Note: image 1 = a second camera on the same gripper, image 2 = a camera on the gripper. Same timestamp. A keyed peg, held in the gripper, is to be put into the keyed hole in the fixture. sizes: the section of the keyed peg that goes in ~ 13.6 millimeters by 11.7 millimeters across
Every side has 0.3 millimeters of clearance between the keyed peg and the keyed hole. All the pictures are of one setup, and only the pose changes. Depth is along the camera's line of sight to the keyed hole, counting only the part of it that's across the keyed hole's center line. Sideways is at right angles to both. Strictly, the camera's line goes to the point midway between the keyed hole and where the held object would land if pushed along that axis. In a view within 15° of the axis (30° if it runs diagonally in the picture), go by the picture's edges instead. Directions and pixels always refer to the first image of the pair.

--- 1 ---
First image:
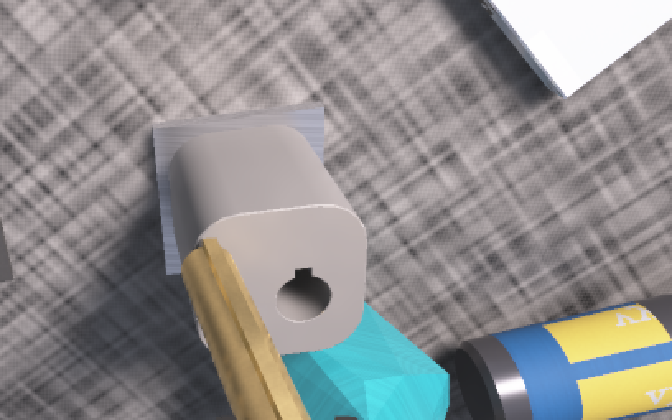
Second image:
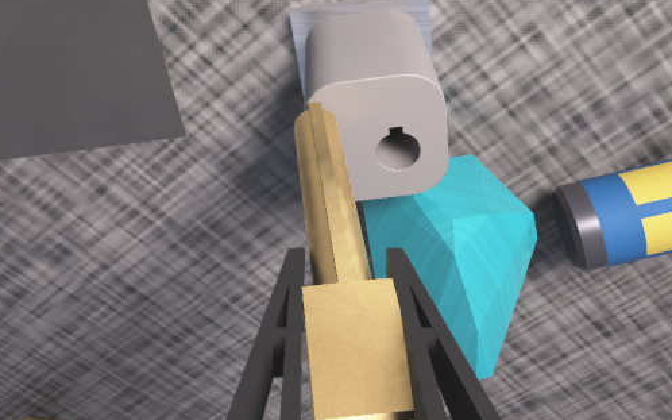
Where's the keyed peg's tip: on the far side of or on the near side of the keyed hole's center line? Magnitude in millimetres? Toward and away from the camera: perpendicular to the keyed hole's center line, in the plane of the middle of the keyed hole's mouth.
17 mm to the near side
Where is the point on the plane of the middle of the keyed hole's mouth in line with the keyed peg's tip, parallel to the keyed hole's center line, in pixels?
(206, 264)

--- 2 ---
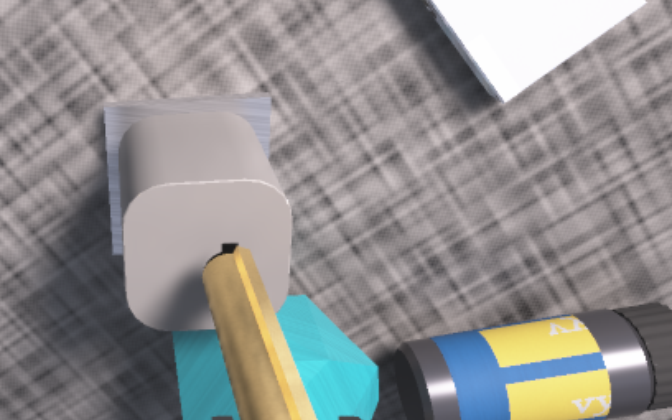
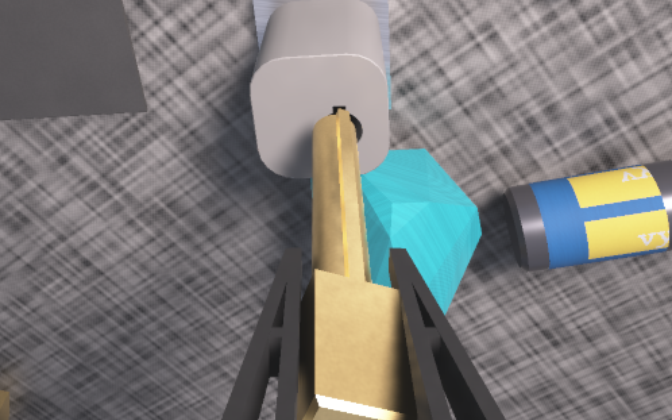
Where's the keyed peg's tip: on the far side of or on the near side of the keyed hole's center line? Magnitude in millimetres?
5 mm to the near side
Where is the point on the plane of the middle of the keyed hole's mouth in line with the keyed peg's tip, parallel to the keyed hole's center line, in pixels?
(223, 258)

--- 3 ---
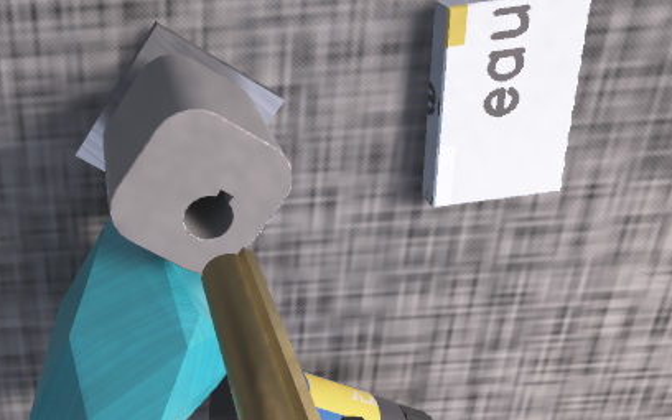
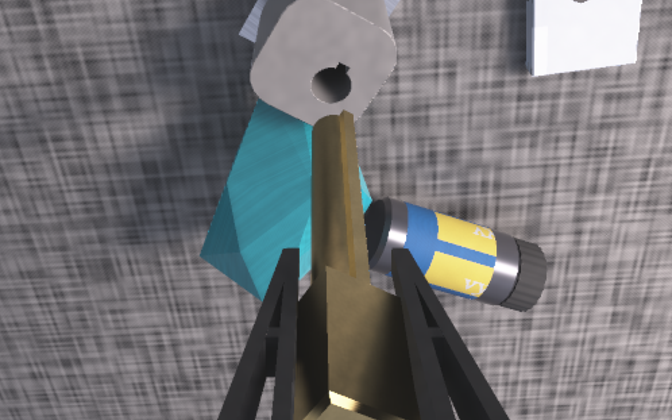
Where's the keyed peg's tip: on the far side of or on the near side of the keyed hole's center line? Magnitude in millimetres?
0 mm
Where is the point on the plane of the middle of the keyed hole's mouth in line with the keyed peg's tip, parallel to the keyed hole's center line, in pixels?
(208, 217)

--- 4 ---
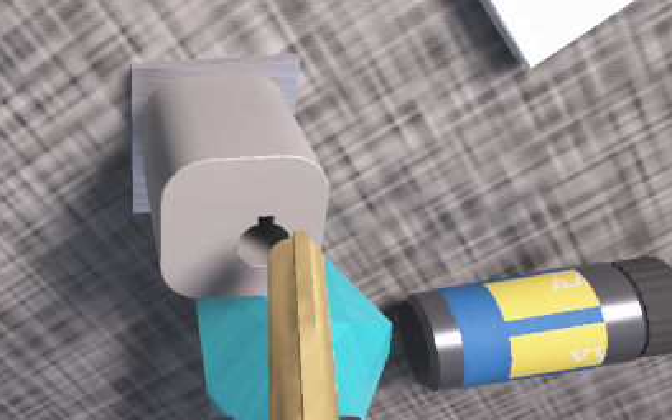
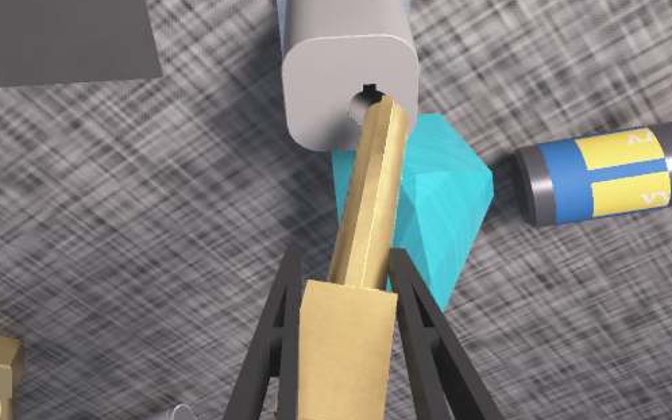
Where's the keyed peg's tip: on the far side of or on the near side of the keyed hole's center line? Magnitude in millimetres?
4 mm to the near side
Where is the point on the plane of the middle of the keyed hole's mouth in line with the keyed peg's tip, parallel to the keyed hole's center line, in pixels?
(280, 223)
